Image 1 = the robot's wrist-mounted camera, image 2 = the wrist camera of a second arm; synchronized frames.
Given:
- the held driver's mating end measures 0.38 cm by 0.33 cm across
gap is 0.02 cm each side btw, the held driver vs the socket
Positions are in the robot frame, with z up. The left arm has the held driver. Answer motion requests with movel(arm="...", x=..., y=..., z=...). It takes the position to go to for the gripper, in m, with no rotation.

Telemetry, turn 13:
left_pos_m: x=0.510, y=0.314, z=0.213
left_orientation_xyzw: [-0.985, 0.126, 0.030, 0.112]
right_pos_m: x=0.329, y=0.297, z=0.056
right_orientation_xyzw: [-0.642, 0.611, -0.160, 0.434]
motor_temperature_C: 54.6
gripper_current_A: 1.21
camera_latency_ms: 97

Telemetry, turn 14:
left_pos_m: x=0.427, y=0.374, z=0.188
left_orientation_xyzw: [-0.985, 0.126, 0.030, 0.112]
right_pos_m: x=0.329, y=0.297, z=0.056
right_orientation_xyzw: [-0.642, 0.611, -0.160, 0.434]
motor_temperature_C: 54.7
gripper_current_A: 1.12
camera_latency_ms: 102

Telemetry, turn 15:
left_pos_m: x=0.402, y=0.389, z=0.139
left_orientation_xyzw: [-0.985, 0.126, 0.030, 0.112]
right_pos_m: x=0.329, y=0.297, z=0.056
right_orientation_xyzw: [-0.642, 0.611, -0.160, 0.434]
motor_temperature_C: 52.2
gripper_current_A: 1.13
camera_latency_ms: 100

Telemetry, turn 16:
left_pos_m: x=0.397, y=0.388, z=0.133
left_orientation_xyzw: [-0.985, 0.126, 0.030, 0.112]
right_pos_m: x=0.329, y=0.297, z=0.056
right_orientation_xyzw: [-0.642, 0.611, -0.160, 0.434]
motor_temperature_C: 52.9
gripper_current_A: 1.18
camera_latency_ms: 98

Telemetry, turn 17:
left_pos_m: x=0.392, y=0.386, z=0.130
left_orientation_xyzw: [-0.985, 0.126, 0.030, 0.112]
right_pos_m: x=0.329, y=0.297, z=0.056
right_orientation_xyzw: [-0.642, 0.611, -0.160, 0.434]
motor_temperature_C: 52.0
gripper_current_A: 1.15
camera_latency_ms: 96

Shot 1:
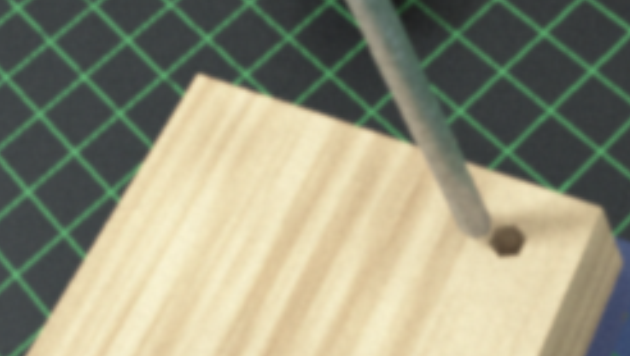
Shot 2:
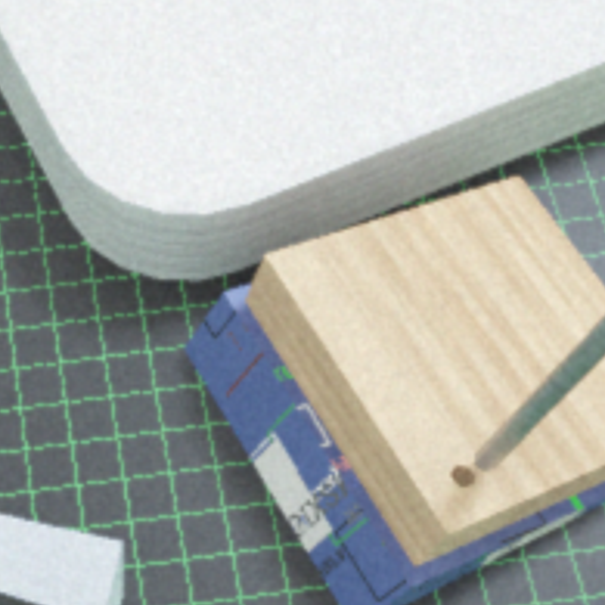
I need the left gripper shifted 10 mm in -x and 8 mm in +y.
movel(arm="left", x=0.382, y=0.394, z=0.130)
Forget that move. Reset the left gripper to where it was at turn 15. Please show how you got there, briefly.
Now at x=0.392, y=0.386, z=0.130
Move by x=0.010, y=0.003, z=0.009
x: 0.392 + 0.010 = 0.402
y: 0.386 + 0.003 = 0.389
z: 0.130 + 0.009 = 0.139
Final answer: movel(arm="left", x=0.402, y=0.389, z=0.139)
